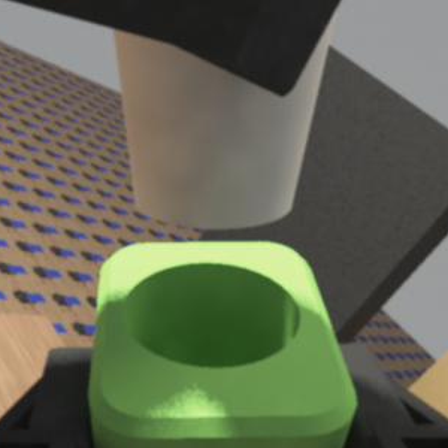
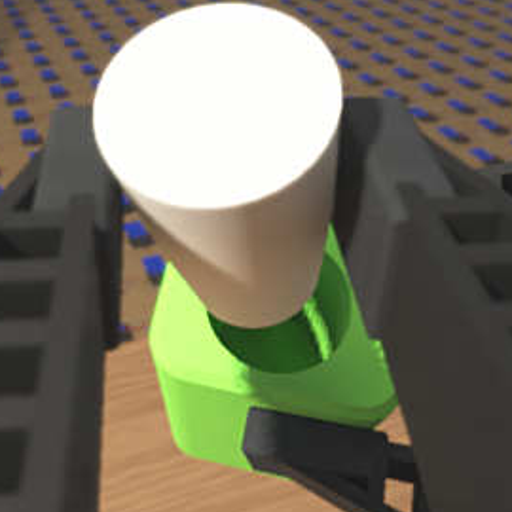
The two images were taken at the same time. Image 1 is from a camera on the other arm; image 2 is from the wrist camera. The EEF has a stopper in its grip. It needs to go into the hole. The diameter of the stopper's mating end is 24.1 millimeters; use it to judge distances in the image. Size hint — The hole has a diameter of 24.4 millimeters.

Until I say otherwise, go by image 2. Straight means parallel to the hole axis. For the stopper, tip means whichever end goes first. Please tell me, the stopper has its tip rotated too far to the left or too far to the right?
Too far to the right.

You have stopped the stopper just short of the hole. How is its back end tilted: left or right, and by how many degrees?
Left, 8°

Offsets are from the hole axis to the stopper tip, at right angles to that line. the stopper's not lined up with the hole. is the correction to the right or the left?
to the right
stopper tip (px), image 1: x=212, y=201
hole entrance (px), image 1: x=210, y=309
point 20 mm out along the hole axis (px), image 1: x=221, y=164
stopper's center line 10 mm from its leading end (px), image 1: x=216, y=115
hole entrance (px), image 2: x=277, y=299
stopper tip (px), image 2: x=253, y=264
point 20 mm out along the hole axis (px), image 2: x=288, y=252
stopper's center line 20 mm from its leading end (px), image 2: x=239, y=202
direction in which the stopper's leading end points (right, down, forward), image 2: [0.18, 0.52, 0.83]
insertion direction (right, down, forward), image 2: [0.04, 0.50, 0.86]
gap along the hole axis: 13 mm
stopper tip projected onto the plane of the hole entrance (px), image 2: x=249, y=294
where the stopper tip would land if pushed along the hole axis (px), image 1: x=207, y=289
